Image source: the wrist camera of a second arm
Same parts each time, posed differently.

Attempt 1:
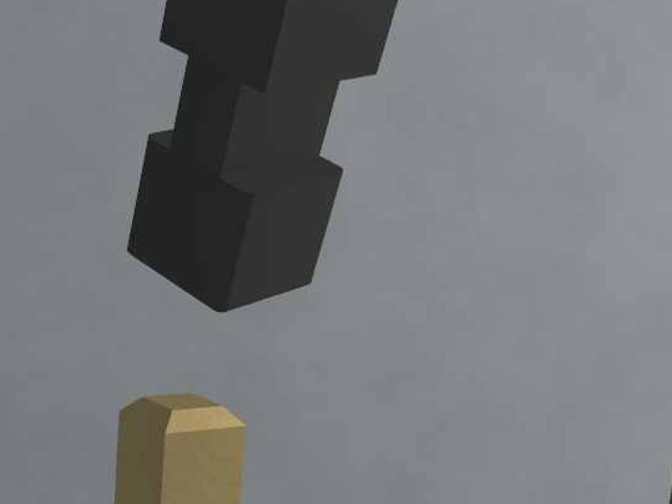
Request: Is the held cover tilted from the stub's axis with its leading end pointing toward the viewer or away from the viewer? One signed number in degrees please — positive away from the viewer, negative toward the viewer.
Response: 19.6

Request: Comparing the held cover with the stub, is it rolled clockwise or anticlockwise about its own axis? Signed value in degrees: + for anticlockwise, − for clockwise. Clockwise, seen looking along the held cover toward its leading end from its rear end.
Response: 15.2

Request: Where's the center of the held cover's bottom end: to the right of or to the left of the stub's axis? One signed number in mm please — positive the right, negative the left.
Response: 3.2
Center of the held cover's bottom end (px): (218, 267)
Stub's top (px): (182, 401)
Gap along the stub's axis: 14.6 mm

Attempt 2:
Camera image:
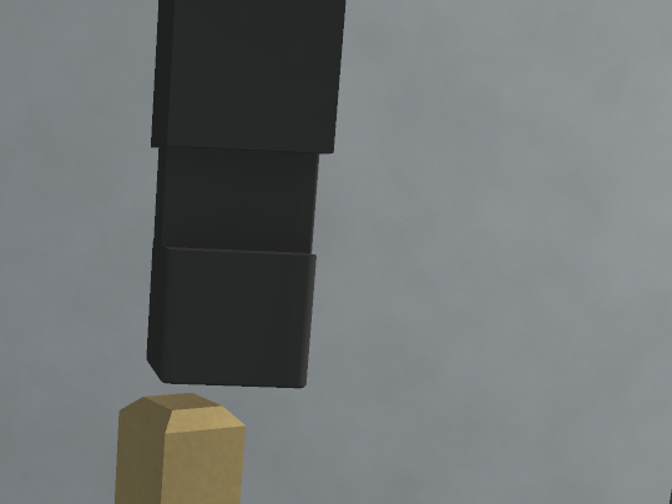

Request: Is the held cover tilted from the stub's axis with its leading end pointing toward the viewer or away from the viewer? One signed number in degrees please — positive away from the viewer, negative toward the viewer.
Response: -3.1

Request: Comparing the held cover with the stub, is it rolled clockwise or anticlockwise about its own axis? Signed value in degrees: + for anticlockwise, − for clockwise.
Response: -23.6

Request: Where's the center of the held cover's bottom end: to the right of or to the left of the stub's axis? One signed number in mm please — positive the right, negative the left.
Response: 4.4
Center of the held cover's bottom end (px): (222, 374)
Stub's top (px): (182, 401)
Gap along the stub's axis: 2.9 mm

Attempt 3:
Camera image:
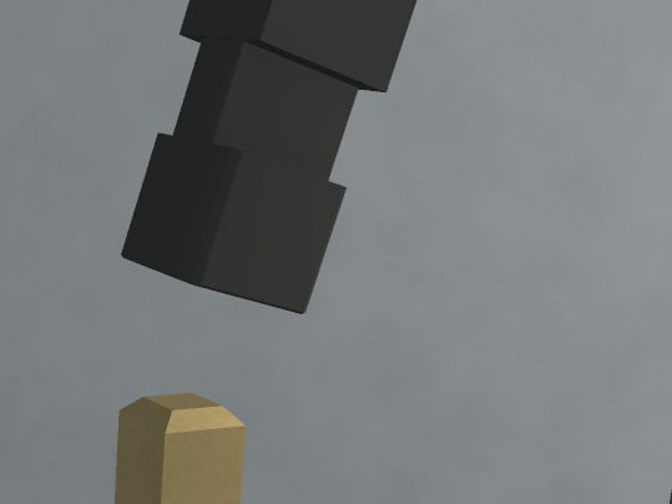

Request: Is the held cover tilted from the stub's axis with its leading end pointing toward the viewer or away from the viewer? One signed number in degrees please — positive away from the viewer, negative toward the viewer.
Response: -5.2

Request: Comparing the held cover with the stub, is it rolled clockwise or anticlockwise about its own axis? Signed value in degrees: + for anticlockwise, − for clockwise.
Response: 1.5

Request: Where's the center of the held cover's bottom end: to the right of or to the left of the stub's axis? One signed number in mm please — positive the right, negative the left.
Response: 2.4
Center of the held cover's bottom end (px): (210, 285)
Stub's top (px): (182, 401)
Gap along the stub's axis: 13.3 mm

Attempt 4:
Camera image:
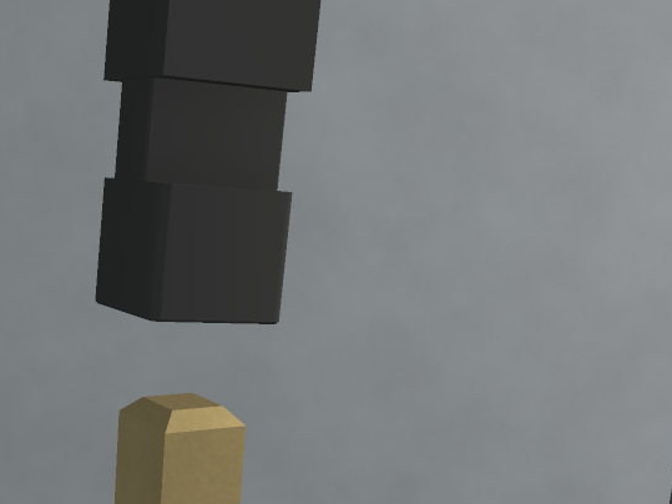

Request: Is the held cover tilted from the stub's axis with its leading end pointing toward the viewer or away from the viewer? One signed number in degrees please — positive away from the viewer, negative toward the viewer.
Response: -3.1

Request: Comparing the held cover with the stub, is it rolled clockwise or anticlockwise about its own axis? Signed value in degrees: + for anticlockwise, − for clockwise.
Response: -4.5

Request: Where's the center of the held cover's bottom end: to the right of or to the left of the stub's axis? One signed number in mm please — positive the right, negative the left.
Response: -0.4
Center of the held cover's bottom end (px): (184, 313)
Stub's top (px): (182, 401)
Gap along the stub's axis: 9.8 mm

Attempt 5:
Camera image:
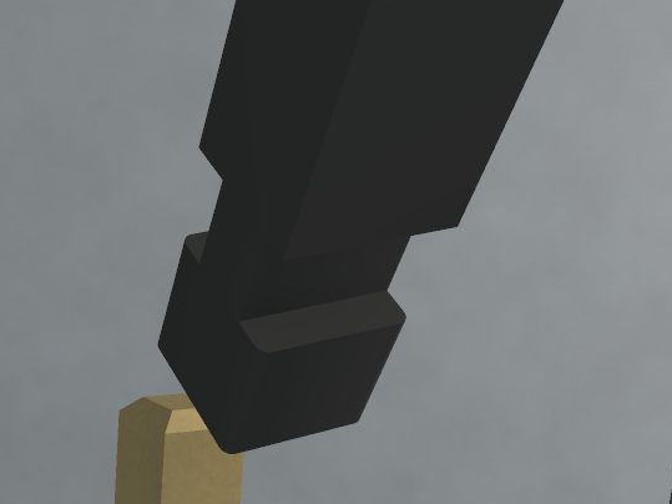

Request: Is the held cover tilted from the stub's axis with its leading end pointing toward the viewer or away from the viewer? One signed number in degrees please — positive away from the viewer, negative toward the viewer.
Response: 33.1

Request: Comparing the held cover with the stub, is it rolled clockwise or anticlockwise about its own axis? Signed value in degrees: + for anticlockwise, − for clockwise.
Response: -0.5

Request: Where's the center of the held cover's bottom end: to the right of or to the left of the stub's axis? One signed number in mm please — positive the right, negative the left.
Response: 7.9
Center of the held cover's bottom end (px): (256, 382)
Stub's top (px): (182, 401)
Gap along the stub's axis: 5.5 mm

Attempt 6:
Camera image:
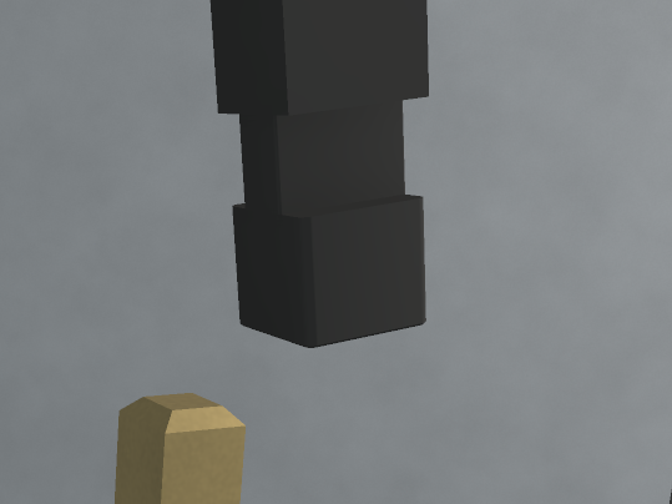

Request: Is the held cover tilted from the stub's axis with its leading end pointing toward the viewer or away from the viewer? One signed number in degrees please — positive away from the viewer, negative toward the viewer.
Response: 3.8

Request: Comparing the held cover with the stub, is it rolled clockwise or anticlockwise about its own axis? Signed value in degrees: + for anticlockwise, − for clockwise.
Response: -4.4

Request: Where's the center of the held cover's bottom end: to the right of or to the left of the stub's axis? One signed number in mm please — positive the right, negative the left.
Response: 16.5
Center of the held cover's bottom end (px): (330, 324)
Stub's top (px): (182, 401)
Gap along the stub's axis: 8.4 mm

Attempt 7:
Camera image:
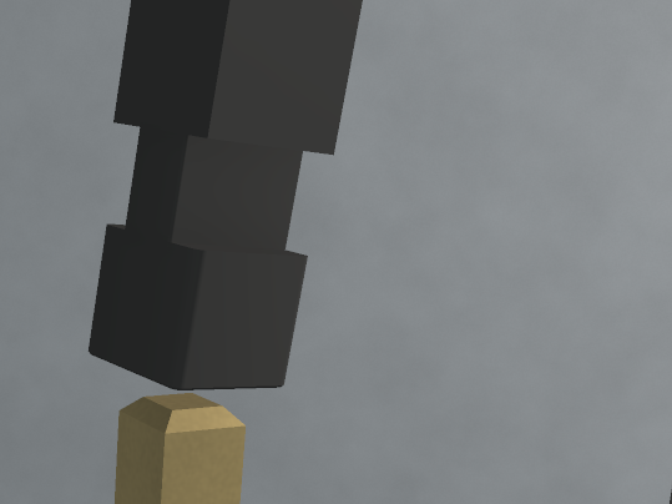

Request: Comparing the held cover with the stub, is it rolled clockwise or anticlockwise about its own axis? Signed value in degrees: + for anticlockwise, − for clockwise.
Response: 8.7
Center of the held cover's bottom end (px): (184, 370)
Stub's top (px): (182, 401)
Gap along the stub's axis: 4.4 mm
